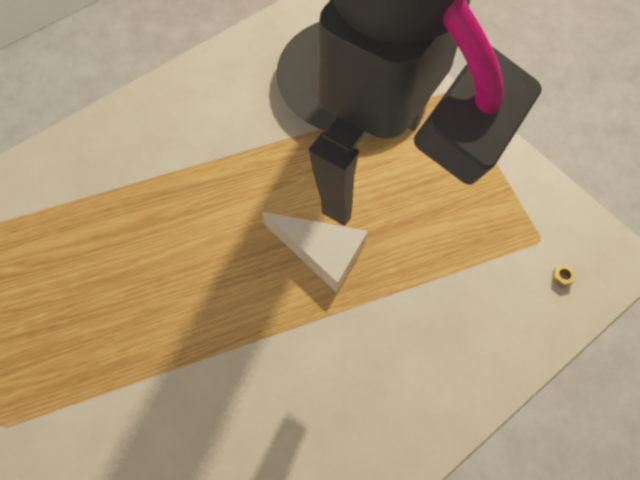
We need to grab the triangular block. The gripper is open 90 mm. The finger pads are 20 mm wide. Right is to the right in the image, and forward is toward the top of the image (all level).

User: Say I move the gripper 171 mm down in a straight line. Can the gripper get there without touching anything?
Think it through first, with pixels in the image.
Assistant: Path of the gripper's tip: (372, 166) to (357, 267)
Height above the table: 195 mm to 24 mm
Nothing is in the way.
Answer: Yes.
